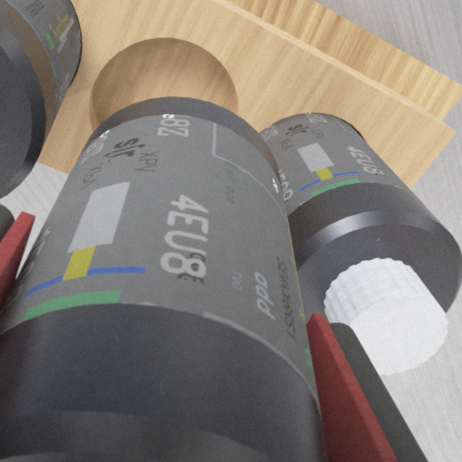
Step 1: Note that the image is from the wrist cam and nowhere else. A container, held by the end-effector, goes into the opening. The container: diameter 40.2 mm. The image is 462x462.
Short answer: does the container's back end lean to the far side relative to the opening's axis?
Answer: Yes

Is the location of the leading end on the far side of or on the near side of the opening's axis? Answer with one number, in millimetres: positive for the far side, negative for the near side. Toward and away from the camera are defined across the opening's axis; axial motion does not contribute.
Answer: -1.3

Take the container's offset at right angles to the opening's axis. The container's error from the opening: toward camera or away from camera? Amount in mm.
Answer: Toward camera, 1.3 mm.

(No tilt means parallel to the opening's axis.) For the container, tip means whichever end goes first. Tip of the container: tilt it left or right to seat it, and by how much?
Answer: Left by 8°

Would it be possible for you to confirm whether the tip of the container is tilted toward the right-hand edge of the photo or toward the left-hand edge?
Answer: It is tilted toward the right-hand edge.

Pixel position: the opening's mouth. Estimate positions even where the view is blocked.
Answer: [164, 114]

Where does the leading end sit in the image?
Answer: [177, 189]

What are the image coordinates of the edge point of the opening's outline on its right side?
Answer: [238, 106]

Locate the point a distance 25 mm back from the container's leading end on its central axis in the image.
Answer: [165, 269]

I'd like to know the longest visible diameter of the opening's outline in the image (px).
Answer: 149 px

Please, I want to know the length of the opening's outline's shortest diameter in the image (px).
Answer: 142 px

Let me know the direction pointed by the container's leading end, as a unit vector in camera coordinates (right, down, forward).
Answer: [0.09, -0.55, 0.83]

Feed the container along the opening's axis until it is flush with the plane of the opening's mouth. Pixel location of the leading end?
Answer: [168, 109]

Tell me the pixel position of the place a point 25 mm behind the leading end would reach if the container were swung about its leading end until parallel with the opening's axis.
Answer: [186, 262]
